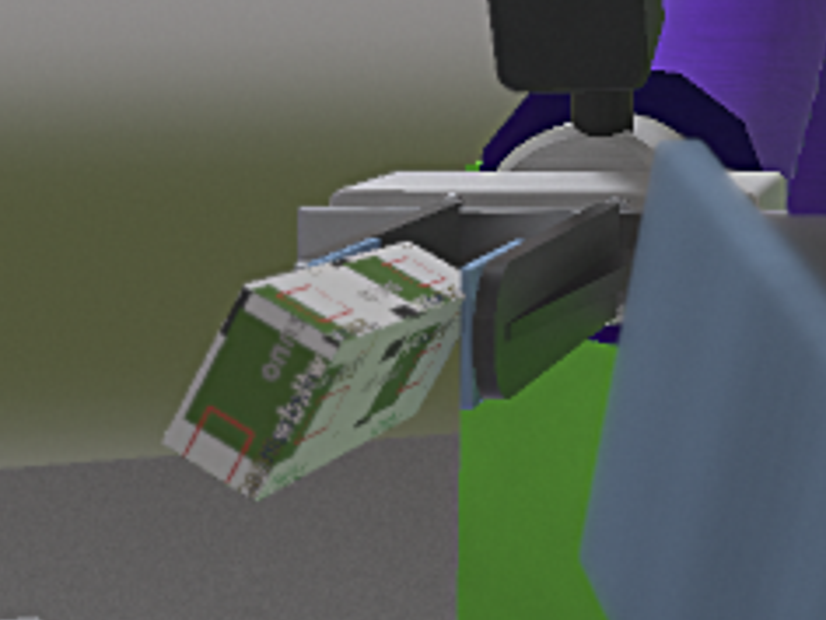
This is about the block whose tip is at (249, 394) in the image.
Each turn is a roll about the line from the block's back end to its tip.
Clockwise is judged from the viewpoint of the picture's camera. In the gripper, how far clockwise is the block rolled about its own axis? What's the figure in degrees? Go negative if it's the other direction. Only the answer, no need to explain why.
28.1
